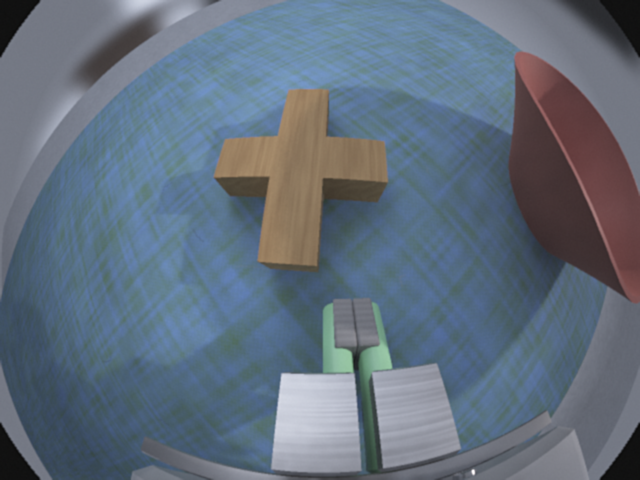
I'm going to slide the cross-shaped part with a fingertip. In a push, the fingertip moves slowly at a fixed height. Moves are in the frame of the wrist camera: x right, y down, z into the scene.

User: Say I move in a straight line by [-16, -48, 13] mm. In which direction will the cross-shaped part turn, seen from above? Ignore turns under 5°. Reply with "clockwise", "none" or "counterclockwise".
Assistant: clockwise
